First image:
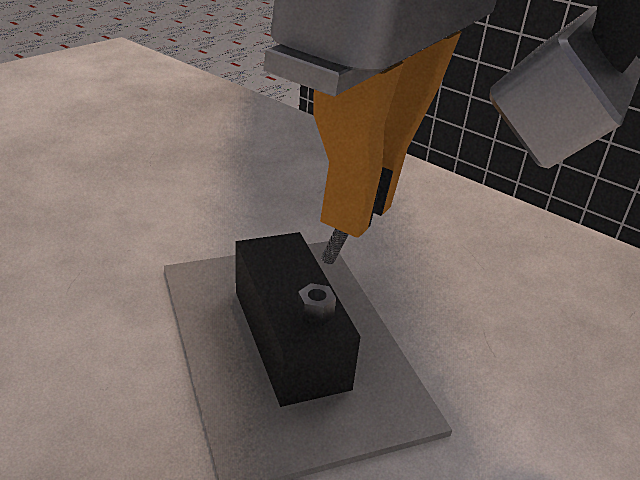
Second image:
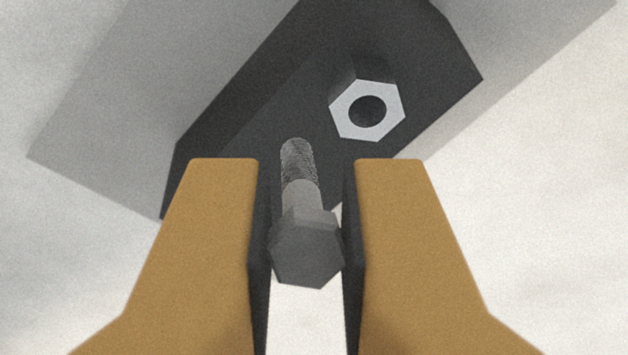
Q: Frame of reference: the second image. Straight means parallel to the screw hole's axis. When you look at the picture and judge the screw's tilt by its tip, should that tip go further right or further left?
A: The tip should go further right.
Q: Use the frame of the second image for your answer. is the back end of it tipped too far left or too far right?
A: right
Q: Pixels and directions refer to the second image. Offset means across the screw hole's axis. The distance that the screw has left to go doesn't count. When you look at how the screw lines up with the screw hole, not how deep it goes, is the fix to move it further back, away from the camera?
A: No
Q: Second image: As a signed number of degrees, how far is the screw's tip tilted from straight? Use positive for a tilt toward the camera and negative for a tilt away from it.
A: -17°
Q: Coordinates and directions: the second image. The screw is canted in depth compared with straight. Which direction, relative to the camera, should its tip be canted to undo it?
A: Toward the camera
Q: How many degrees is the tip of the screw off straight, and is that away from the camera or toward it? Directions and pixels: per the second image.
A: 17°, away from the camera
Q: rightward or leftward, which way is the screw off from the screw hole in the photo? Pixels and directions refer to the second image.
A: leftward
